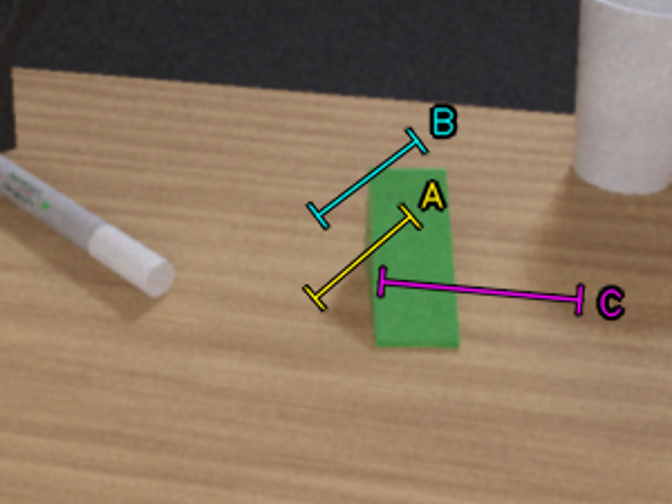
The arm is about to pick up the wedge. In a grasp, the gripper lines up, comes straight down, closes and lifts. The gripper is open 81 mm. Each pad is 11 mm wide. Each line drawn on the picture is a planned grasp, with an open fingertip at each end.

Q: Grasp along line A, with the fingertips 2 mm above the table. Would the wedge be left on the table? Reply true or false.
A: true
